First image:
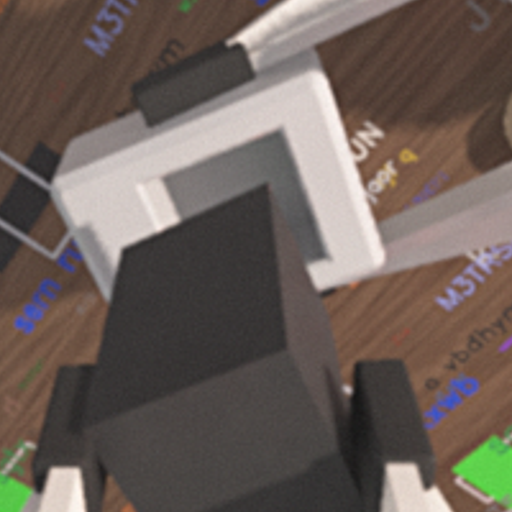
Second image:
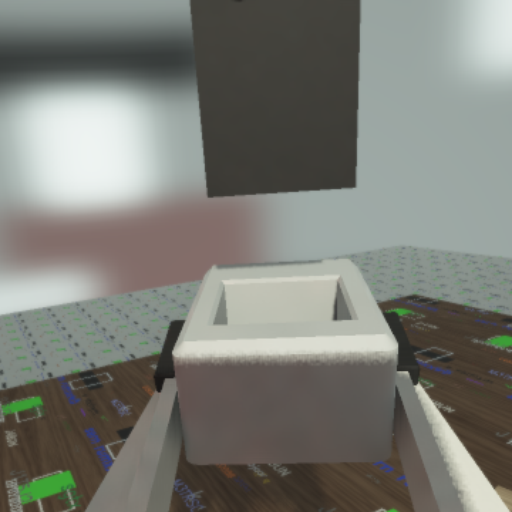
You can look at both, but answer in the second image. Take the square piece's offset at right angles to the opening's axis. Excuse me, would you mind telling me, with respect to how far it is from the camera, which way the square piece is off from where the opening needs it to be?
Too far from the camera
